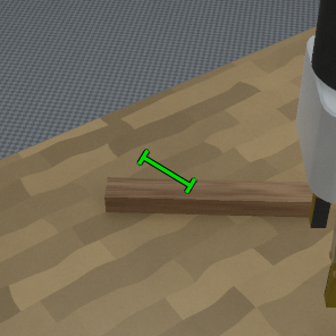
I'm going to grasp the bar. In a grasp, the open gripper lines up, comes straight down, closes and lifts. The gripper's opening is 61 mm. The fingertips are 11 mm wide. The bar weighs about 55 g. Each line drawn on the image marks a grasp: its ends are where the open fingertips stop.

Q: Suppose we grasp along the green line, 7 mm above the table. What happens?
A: A finger hits the bar on the way in.
